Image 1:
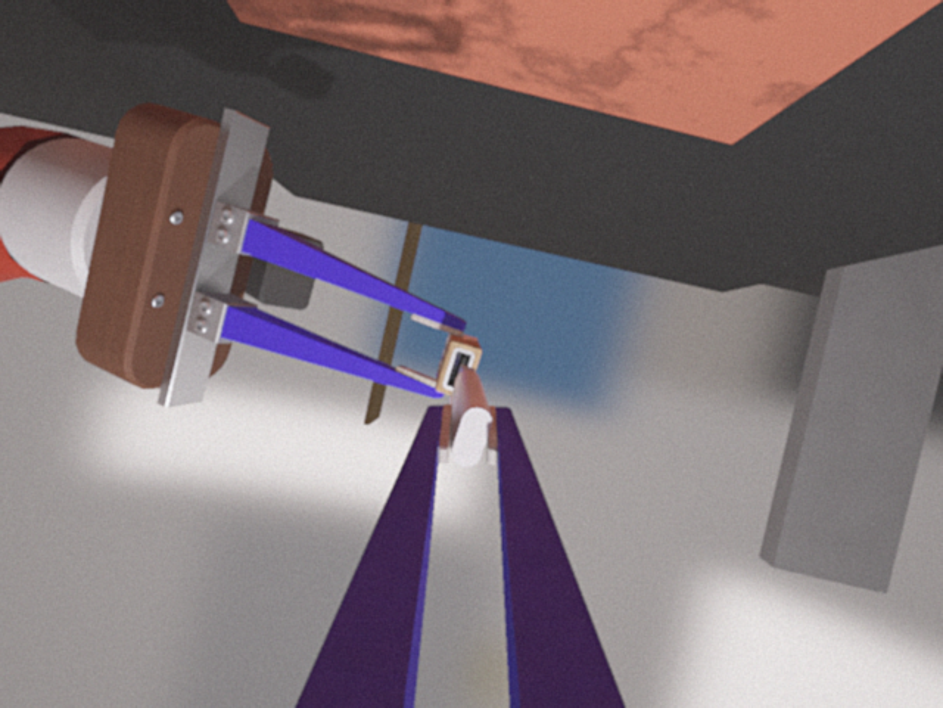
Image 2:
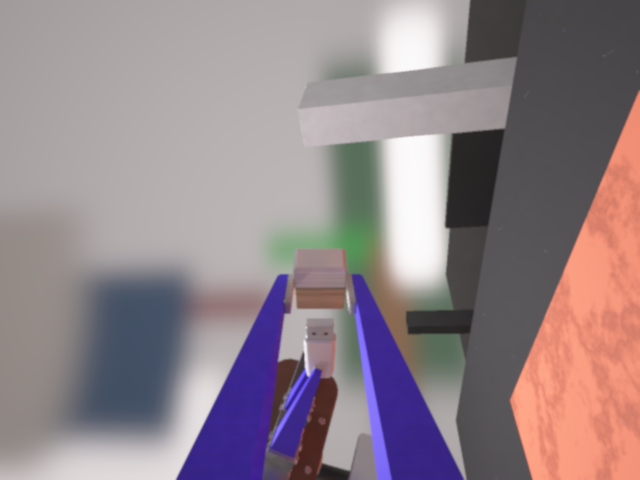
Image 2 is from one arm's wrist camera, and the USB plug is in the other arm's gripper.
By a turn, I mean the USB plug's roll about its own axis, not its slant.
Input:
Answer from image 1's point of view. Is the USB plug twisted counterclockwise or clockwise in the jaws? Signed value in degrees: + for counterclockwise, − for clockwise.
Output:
-16
